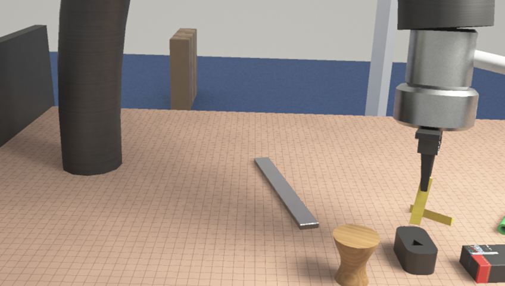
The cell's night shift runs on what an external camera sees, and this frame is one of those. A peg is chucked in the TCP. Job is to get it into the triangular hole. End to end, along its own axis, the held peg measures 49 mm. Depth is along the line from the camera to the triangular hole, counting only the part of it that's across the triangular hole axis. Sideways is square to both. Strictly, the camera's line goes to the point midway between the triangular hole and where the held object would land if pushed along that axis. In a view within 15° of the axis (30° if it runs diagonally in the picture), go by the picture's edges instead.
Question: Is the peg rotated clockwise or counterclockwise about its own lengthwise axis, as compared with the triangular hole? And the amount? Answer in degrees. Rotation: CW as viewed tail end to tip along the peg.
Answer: Unclear from this view: somewhere between 28 deg clockwise and 12 deg counterclockwise. I'd look again from closer, or from another side.

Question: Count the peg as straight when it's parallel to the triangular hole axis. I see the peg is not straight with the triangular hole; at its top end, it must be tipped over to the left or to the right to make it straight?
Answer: It must be tipped to the left.

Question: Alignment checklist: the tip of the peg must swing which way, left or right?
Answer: right
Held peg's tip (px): (413, 222)
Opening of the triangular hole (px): (416, 243)
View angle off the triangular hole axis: 61 deg
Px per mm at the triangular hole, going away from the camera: 0.5
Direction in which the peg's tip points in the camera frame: [-0.14, 0.93, 0.34]
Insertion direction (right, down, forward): [-0.03, 0.94, 0.35]
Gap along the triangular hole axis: 21.9 mm
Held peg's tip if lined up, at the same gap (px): (419, 223)
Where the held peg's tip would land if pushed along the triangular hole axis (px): (410, 243)
